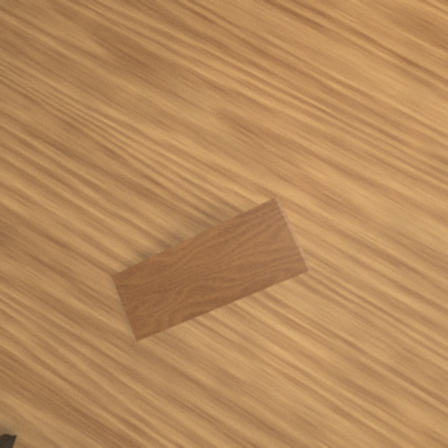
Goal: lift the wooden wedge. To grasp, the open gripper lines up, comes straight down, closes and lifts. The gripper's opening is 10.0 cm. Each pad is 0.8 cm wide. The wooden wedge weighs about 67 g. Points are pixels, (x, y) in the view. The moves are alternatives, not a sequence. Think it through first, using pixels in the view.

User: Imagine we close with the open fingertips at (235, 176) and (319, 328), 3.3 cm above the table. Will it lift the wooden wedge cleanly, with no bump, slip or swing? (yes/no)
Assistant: Way in: clear.
The fingers overlap it by 0.5 cm from their tips.
Width at the pads: 4.6 cm
Once gripped, the pads press on it about 5° from head-on.
Weight: about 67 g
Center of mass: (227, 262), 2.8 cm horizontally from the middle of where it's gripped
The pads can hold that.
Answer: yes

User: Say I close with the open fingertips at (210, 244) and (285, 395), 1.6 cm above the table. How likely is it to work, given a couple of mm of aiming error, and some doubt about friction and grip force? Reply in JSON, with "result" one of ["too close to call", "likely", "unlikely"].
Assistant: Way in: a finger hits the wooden wedge at (215, 240).
Answer: {"result": "unlikely"}
